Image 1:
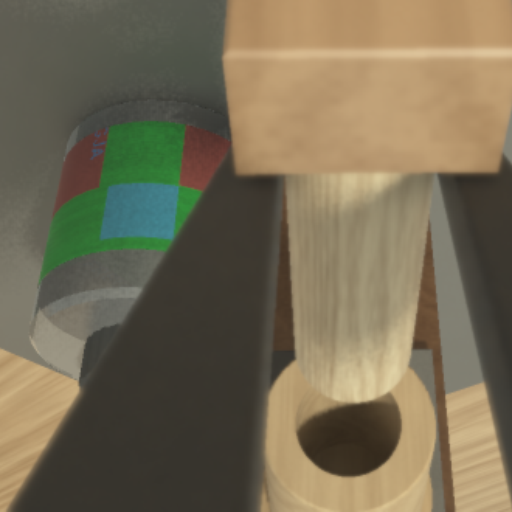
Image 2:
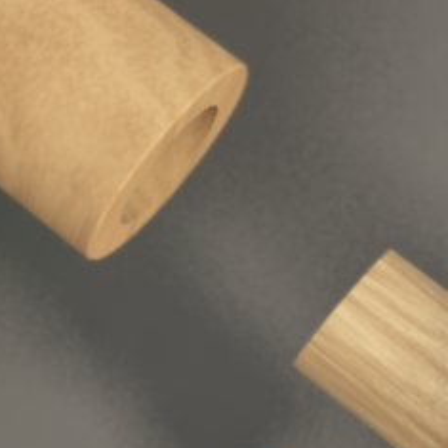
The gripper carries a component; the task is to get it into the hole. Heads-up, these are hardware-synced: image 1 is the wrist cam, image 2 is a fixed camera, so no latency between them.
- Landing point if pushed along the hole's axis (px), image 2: (165, 171)
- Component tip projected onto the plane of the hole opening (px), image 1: (350, 416)
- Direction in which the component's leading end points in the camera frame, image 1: [-0.01, 0.67, 0.74]
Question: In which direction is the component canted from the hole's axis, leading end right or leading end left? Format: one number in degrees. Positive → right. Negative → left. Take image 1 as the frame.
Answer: 0
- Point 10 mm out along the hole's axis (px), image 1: (349, 399)
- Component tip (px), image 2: (341, 307)
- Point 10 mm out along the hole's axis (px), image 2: (230, 213)
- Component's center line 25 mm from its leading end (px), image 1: (356, 266)
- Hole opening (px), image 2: (169, 165)
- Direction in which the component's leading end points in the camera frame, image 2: [-0.72, -0.62, 0.29]
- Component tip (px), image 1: (353, 346)
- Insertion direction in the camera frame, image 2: [-0.72, -0.62, 0.29]
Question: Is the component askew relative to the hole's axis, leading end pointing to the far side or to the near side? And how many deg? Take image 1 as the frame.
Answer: 0 deg
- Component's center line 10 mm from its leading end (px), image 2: (408, 359)
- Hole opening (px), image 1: (348, 422)
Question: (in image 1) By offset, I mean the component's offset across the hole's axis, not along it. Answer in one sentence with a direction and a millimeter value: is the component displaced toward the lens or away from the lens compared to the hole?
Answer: It is displaced 1.2 mm away from the lens.
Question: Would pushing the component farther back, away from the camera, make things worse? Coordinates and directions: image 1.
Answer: Yes
